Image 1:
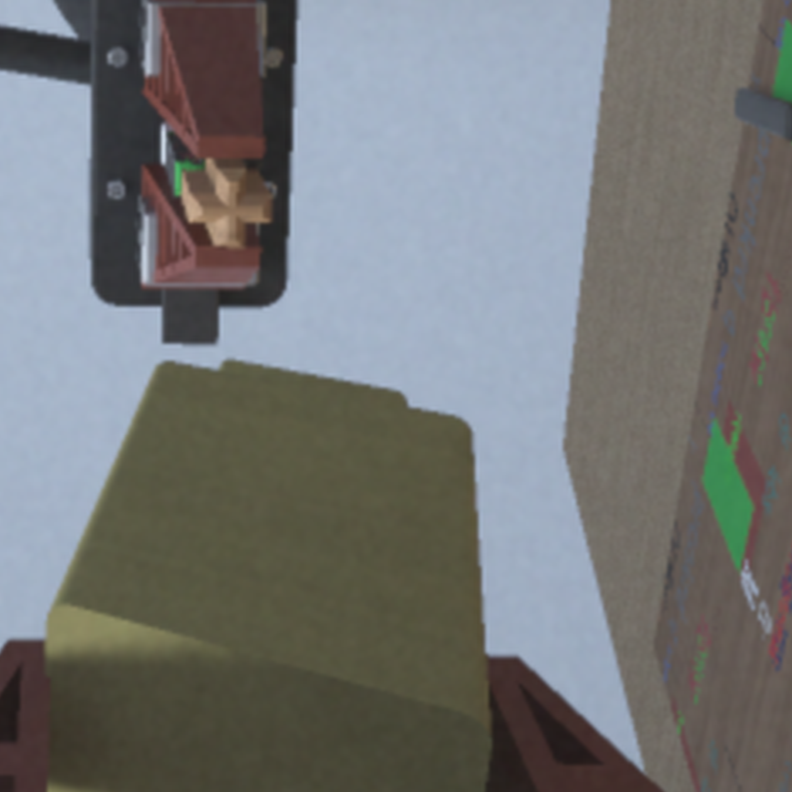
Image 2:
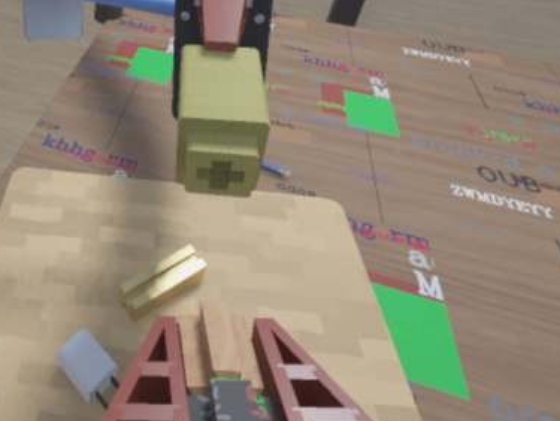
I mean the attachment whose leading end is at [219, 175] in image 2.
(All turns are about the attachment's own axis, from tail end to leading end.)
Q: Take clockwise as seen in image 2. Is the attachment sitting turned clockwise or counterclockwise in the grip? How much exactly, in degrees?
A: 1° clockwise
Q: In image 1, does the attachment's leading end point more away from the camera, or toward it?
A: away
